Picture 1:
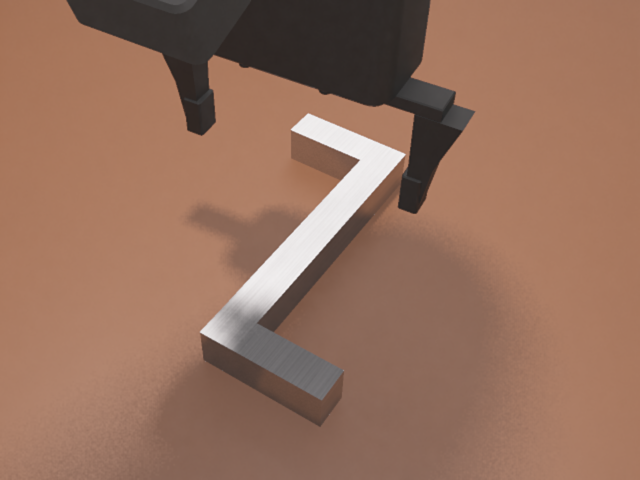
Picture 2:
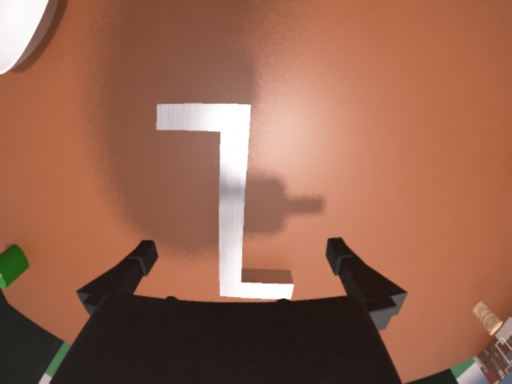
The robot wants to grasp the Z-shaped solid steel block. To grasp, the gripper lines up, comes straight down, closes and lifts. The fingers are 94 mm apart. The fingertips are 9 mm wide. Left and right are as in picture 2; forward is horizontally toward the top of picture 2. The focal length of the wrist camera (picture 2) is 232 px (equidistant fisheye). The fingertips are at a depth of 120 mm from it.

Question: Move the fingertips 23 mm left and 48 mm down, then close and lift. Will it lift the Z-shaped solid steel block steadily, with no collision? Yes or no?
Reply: Yes

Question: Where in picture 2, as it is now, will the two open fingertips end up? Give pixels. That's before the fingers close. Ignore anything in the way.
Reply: (152, 214) and (276, 212)

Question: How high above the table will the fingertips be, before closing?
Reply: 10 mm
